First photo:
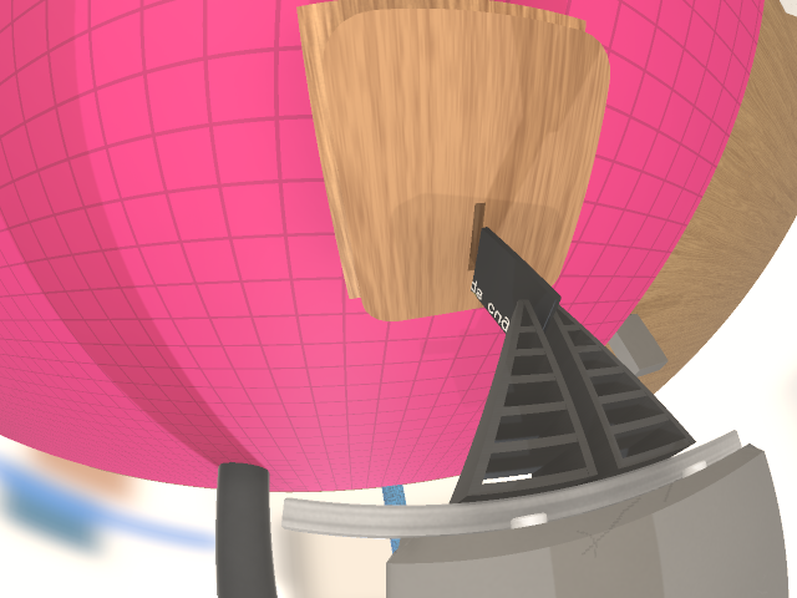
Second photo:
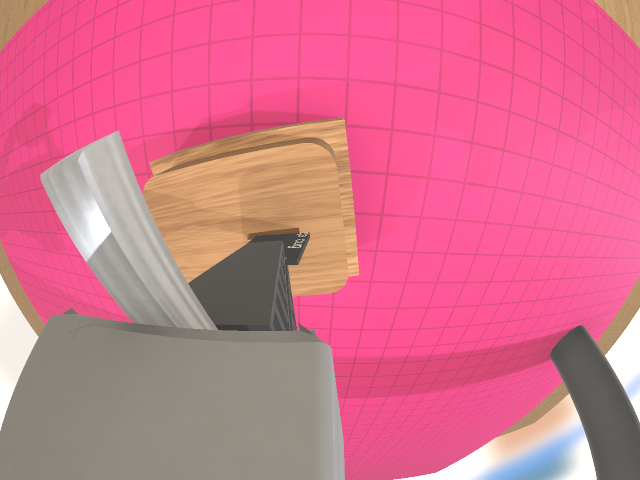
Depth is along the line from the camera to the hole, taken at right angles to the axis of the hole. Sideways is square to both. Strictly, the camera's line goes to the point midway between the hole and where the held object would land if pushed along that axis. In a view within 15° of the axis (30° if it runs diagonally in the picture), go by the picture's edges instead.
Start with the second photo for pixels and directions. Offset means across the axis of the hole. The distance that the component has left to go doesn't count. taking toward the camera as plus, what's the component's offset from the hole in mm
+2.9 mm

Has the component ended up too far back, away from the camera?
No

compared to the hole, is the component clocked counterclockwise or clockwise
clockwise

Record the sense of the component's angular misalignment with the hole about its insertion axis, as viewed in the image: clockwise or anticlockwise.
clockwise

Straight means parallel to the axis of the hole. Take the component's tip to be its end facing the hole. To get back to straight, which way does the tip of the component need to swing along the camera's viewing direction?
Toward the camera

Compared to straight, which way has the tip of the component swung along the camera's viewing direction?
Away from the camera

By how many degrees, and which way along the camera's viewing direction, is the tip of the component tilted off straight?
10° away from the camera

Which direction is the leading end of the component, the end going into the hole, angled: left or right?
right

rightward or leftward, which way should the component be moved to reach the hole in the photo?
leftward

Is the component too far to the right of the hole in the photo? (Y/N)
Y
